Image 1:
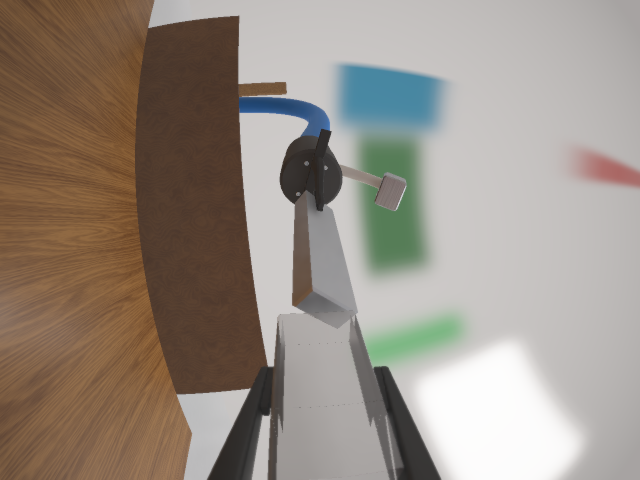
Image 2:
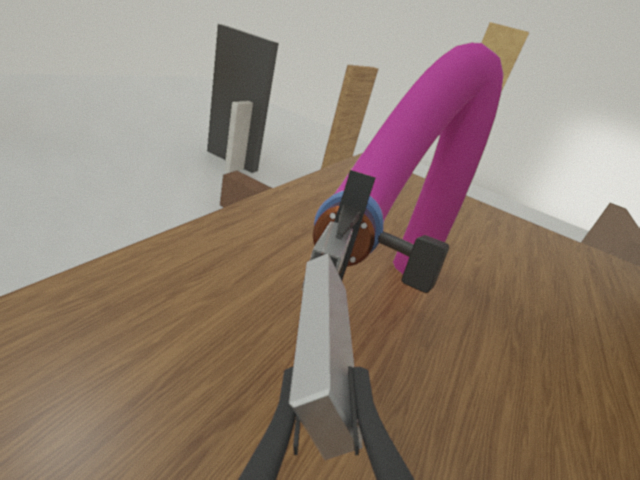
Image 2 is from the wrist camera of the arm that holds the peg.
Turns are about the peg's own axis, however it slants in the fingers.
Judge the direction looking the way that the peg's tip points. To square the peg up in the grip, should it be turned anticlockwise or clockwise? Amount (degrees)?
clockwise, 24°
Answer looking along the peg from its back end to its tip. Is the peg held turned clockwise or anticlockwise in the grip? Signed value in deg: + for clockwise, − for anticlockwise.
-24
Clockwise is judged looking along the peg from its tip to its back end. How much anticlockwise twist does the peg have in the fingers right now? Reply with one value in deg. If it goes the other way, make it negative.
-24
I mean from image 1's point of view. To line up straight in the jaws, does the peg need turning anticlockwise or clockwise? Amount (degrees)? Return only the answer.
anticlockwise, 24°
